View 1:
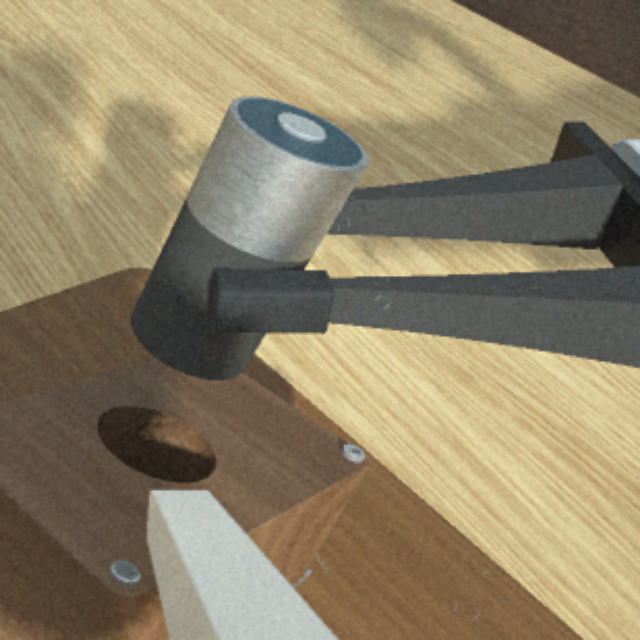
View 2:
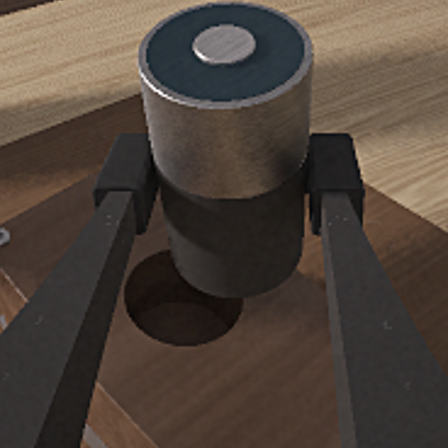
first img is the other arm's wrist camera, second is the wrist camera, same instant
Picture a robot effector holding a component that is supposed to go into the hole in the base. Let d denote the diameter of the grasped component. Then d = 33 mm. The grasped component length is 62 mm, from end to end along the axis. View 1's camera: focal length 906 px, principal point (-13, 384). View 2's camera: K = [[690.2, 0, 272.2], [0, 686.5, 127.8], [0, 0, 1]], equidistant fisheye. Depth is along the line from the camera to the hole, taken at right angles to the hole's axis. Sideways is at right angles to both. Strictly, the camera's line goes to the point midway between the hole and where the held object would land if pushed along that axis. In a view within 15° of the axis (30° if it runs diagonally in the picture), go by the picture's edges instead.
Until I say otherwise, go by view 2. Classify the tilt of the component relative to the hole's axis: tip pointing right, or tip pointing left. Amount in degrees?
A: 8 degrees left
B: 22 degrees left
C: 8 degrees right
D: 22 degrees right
C

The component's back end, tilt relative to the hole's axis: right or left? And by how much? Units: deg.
8 degrees left

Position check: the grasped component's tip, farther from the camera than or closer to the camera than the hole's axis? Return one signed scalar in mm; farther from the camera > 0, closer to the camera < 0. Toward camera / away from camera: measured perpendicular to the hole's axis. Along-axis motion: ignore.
0

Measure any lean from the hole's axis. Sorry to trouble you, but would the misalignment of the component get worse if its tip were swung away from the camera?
Yes
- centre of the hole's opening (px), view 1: (156, 442)
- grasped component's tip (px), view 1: (188, 339)
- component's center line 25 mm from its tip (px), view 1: (229, 262)
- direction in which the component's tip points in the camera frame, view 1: [-0.27, 0.73, 0.62]
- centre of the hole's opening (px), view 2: (183, 295)
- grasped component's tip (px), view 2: (236, 243)
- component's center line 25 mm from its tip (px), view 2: (232, 177)
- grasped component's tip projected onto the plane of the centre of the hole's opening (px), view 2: (227, 300)
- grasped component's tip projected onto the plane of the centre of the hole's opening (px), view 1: (155, 418)
